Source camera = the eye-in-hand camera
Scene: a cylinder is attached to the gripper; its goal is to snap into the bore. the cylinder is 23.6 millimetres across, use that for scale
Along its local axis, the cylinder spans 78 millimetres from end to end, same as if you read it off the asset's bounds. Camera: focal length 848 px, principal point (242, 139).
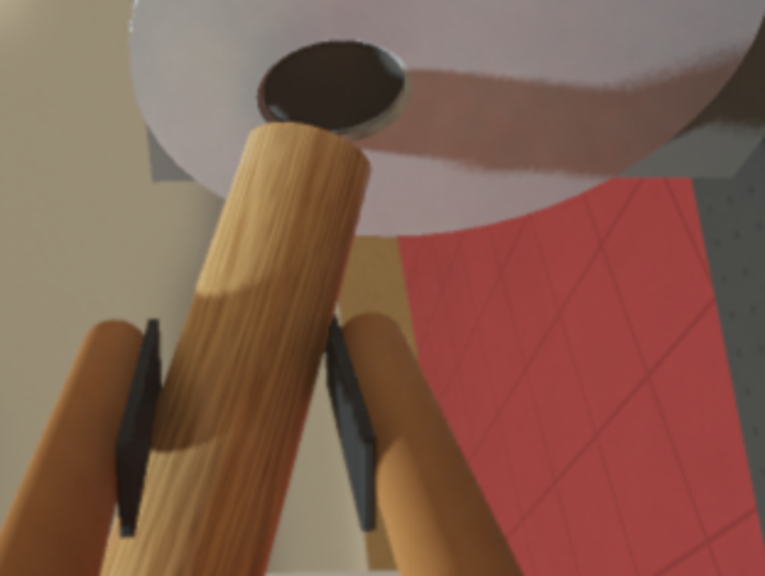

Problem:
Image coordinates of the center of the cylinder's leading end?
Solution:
(309, 157)
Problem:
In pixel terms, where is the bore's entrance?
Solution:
(334, 96)
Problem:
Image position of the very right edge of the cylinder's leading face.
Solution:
(371, 169)
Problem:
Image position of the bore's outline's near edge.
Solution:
(329, 45)
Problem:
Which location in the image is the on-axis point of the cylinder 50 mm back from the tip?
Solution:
(227, 426)
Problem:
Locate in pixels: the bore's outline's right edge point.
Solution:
(406, 88)
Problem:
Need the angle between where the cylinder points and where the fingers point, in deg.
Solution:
55°
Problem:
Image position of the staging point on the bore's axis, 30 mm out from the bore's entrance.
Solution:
(351, 229)
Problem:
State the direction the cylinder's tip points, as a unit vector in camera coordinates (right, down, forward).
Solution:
[0.30, -0.85, 0.44]
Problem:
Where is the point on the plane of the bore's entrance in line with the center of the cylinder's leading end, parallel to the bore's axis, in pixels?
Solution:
(304, 112)
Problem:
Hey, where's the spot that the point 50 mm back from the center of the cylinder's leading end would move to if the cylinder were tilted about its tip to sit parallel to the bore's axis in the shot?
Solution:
(334, 423)
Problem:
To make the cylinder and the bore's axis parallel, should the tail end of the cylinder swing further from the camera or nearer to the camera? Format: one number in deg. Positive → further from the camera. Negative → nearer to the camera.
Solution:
-9
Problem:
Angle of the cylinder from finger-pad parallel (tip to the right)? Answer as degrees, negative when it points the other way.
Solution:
19
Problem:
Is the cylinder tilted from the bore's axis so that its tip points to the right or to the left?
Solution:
Right
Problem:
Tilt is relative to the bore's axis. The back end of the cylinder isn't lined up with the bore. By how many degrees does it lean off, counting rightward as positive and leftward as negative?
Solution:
-20°
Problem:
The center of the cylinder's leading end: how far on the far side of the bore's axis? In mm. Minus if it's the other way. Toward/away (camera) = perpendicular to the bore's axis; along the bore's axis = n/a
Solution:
4
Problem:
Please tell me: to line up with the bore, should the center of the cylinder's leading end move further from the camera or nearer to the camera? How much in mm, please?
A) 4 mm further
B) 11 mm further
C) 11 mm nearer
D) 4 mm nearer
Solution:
D
